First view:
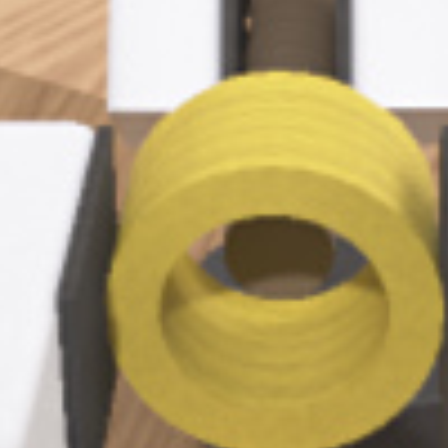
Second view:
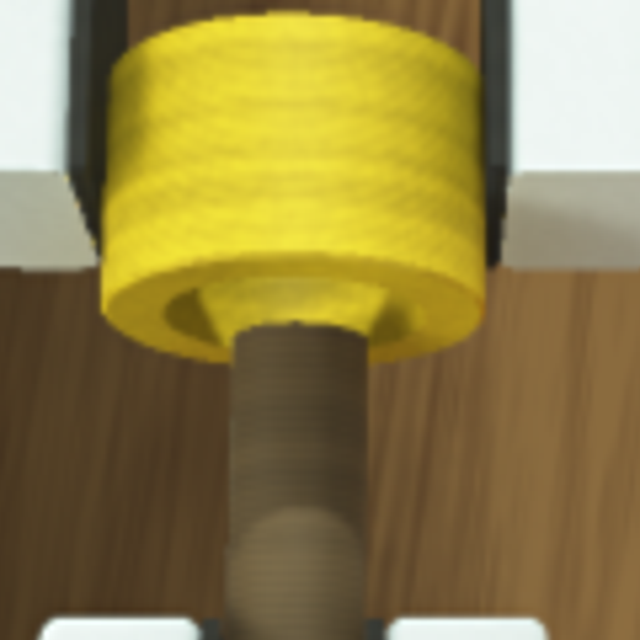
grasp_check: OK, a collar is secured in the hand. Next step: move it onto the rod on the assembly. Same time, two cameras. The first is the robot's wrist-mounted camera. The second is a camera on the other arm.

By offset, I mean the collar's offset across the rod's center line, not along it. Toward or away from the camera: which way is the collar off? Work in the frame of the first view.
Toward the camera
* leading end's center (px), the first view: (281, 209)
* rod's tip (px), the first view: (278, 252)
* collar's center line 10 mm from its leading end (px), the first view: (276, 289)
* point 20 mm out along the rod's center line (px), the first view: (267, 426)
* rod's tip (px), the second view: (300, 341)
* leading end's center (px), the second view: (293, 317)
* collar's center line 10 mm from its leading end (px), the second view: (296, 143)
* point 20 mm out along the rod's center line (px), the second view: (305, 6)
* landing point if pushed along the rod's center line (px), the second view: (293, 322)
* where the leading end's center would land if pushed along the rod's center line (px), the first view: (281, 207)
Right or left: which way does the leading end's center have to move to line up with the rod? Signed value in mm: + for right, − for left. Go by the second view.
0
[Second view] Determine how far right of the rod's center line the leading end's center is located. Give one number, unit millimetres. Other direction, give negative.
0
